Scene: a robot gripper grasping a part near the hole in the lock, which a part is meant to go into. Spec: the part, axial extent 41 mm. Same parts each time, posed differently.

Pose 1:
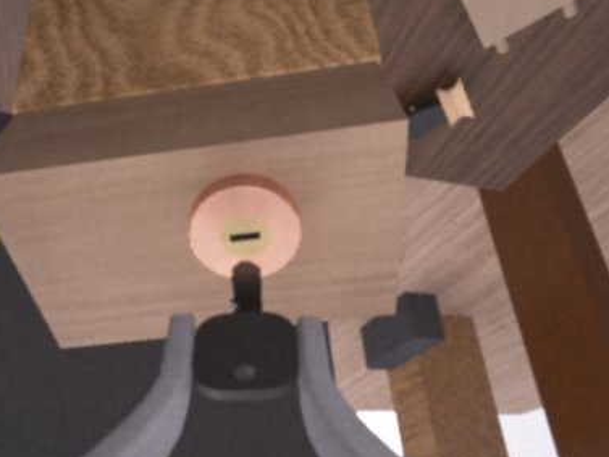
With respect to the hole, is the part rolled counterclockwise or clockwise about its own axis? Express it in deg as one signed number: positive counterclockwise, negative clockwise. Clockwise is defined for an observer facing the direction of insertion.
-5
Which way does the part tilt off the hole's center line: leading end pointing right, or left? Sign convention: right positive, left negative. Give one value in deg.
0
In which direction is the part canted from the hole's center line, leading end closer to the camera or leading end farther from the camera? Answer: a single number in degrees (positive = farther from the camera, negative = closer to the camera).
0
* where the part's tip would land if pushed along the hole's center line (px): (244, 236)
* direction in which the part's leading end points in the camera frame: [0.00, -0.67, 0.74]

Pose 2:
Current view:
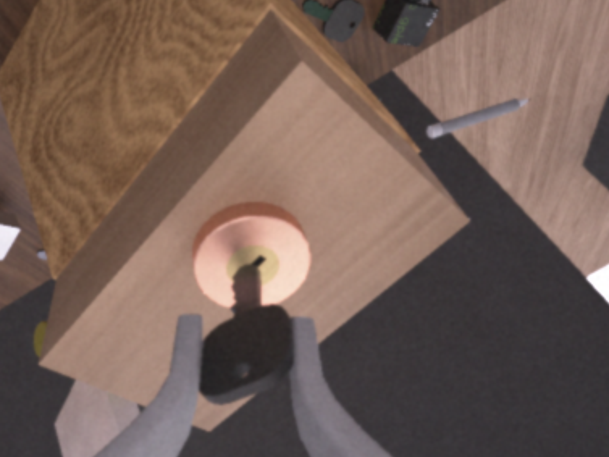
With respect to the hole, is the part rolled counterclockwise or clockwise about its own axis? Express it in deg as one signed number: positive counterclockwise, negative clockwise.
-19
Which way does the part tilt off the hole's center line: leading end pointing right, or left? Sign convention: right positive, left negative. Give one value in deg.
+7
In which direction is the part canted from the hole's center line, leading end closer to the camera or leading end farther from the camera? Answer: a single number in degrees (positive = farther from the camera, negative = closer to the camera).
+4
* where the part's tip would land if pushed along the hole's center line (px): (244, 266)
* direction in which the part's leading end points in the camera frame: [0.00, -0.63, 0.78]

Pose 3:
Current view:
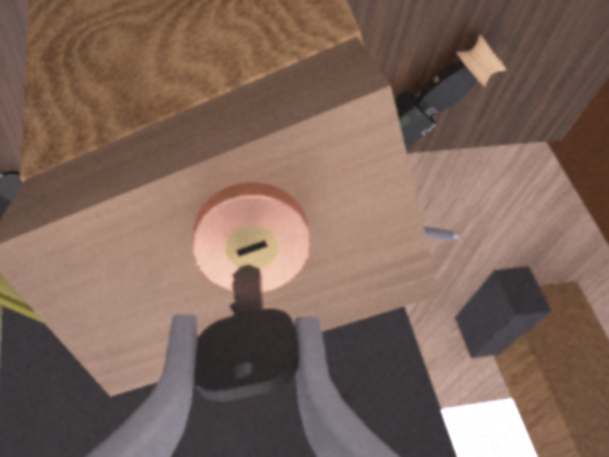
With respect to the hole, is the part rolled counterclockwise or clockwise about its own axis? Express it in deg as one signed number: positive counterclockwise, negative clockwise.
-6
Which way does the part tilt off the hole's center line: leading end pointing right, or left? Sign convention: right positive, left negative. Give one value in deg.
+1
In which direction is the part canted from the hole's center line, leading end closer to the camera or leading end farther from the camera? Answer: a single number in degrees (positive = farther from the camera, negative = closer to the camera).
+1
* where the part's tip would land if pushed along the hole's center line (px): (245, 257)
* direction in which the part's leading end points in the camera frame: [0.00, -0.63, 0.78]

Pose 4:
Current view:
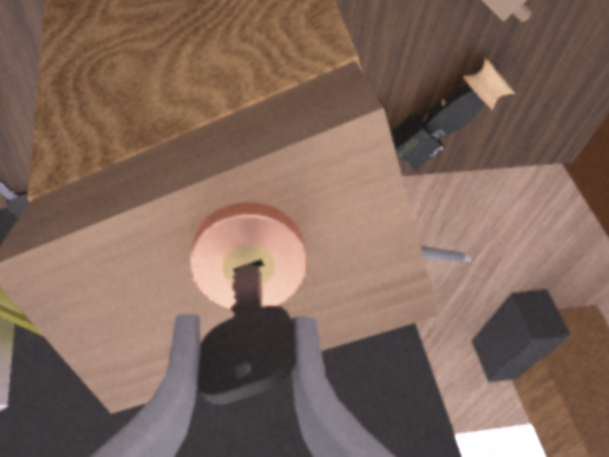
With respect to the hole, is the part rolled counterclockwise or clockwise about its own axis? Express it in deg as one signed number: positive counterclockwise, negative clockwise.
+4
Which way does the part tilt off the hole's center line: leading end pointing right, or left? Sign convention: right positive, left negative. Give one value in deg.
0
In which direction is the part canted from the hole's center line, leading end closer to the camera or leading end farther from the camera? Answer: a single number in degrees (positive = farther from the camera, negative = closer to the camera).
-1
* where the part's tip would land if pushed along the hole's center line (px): (245, 261)
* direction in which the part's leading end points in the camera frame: [0.00, -0.63, 0.78]

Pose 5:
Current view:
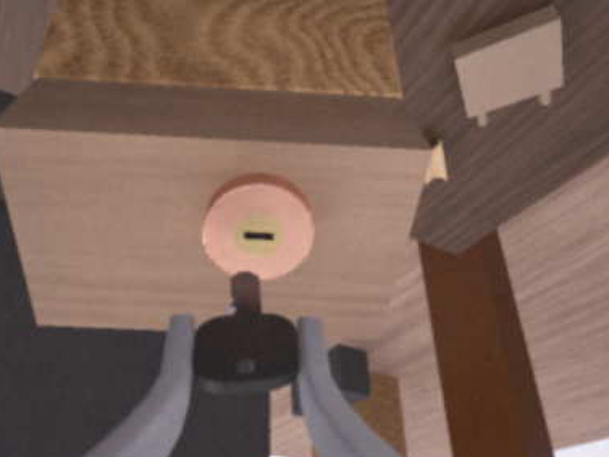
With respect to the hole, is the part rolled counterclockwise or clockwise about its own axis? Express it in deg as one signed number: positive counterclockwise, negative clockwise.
+7
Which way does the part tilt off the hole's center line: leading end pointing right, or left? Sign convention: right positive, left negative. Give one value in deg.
-1
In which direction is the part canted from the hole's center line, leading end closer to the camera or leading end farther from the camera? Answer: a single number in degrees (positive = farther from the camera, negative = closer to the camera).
+4
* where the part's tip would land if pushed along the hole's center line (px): (244, 246)
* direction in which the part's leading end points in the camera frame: [-0.01, -0.56, 0.83]

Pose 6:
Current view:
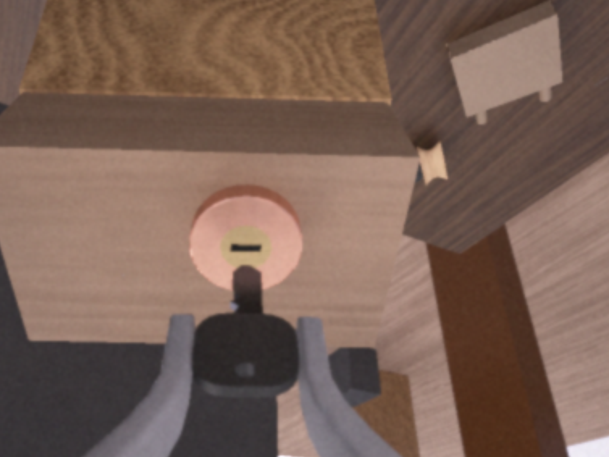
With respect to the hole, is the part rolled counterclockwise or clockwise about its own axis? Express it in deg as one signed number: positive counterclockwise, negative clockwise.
0
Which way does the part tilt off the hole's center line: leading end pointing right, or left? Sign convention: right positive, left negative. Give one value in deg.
0
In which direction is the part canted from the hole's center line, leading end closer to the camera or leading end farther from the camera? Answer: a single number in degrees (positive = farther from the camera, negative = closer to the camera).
0
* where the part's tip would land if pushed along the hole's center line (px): (245, 248)
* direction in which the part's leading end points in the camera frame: [0.00, -0.63, 0.78]

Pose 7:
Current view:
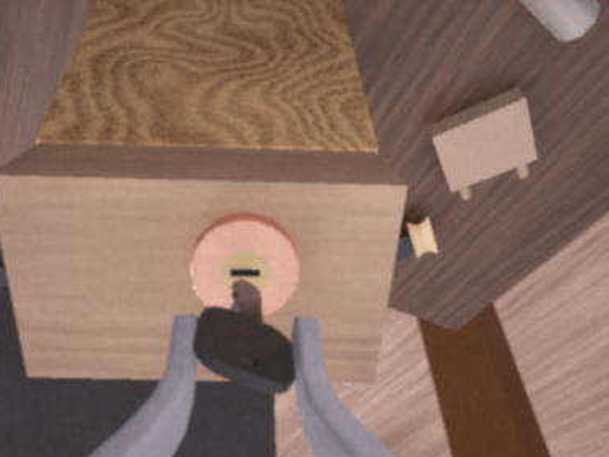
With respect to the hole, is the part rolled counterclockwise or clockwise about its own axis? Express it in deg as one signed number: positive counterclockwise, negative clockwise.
-23
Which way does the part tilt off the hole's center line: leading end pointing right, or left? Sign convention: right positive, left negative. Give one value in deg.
0
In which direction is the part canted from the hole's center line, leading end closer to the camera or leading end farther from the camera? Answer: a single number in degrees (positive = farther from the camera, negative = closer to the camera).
0
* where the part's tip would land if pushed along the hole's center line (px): (245, 267)
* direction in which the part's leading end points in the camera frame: [0.00, -0.46, 0.89]

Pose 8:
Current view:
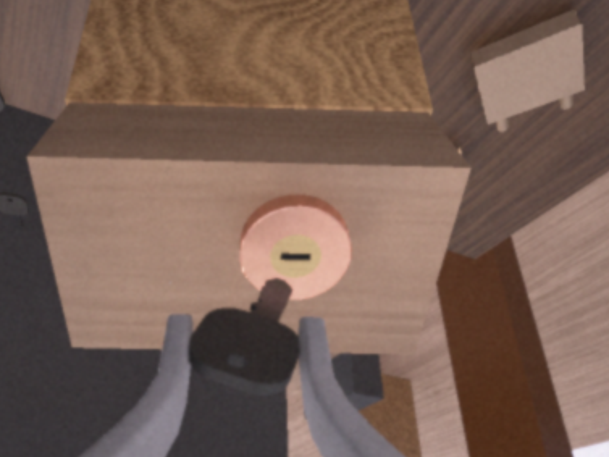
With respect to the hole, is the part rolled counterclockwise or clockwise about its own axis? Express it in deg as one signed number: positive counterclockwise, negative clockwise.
-9
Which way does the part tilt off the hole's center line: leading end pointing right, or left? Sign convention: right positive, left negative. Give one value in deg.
+16
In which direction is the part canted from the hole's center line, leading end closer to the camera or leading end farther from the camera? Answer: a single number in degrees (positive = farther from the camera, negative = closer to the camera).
+10
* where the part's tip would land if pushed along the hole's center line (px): (278, 258)
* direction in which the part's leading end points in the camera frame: [0.29, -0.48, 0.83]
